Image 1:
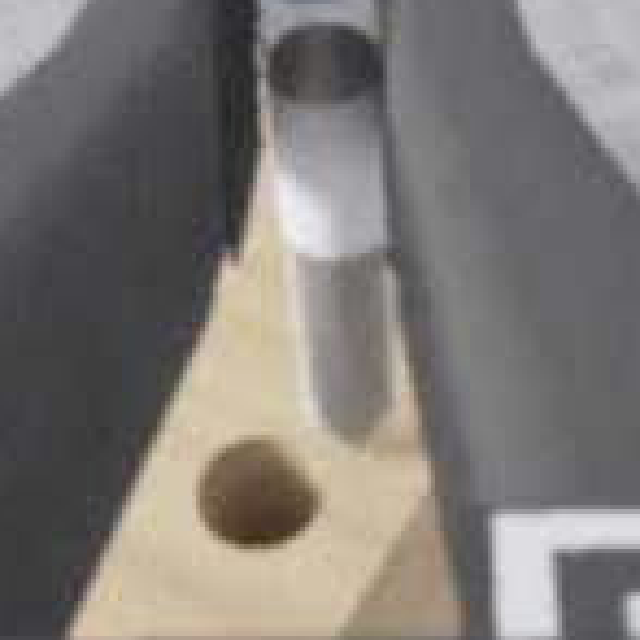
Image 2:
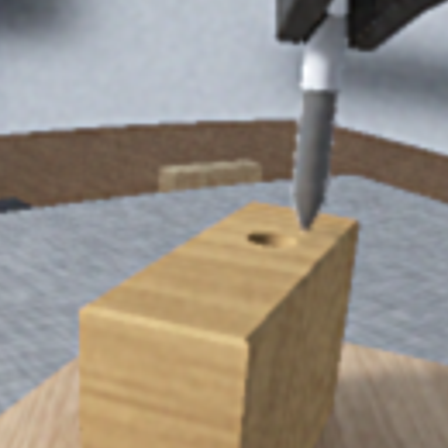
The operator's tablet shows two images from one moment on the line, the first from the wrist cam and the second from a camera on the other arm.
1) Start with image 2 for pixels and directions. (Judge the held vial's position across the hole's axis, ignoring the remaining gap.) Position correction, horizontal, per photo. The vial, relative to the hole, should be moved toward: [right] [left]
Left

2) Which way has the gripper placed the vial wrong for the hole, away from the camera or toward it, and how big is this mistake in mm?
Away from the camera, 6.1 mm.

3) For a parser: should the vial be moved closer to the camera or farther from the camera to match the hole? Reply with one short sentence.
It should be moved closer to the camera.
